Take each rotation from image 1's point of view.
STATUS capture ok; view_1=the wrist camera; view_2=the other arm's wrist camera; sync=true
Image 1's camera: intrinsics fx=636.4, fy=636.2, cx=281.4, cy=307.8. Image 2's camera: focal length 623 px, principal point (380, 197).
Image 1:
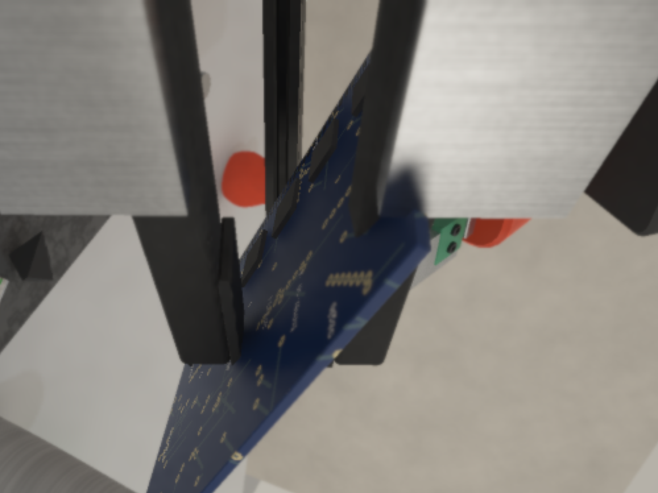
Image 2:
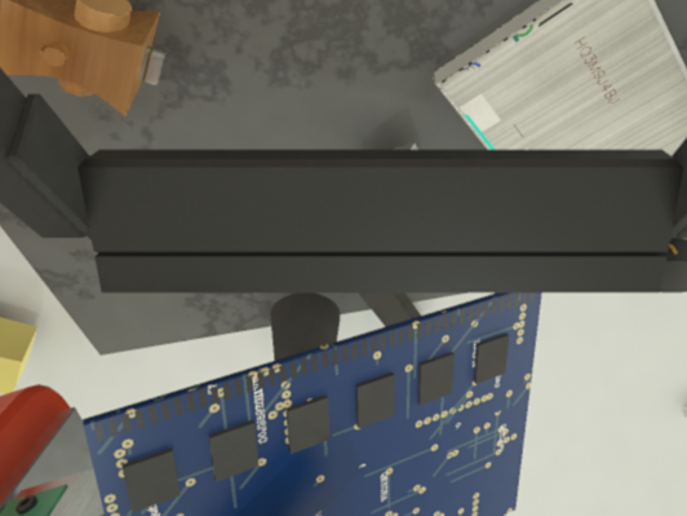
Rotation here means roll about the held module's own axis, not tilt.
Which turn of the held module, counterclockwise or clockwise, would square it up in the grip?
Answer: counterclockwise
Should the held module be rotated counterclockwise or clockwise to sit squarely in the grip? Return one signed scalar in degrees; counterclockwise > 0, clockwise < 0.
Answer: +28
